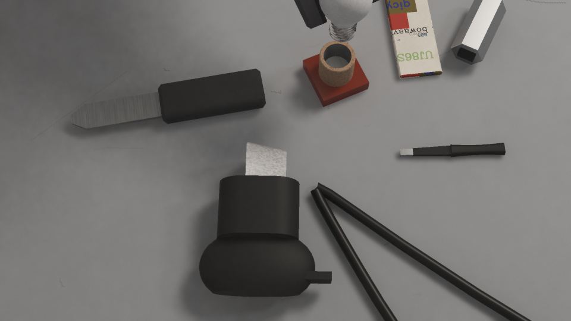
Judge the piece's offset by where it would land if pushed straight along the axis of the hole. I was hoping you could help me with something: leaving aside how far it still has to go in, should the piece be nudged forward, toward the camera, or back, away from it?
back
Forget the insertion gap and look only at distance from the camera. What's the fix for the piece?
Move it away from the camera.
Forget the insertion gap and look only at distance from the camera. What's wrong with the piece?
Too close to the camera.
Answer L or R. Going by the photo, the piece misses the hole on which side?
R
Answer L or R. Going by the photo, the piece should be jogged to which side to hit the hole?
L
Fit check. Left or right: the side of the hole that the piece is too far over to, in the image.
Right
